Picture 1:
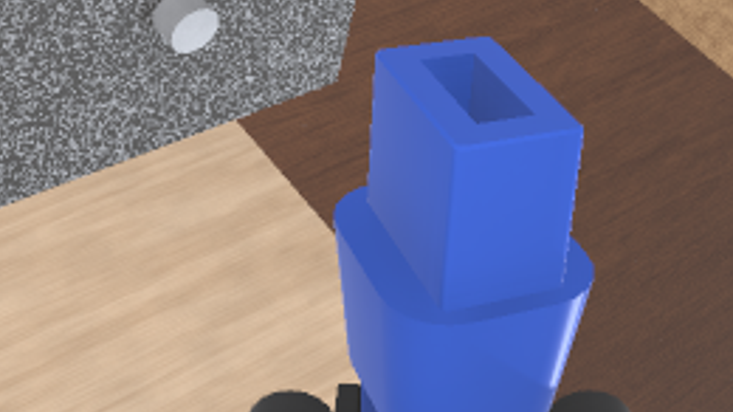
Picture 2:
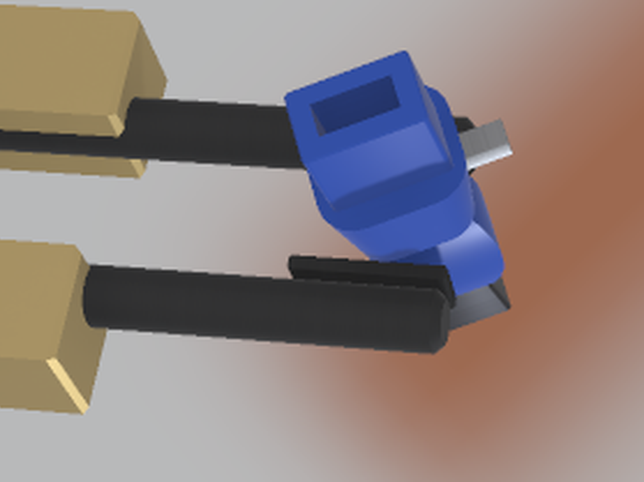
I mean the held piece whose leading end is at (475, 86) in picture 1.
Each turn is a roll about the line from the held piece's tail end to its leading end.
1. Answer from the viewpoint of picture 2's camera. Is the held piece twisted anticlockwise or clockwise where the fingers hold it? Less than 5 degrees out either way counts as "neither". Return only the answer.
anticlockwise
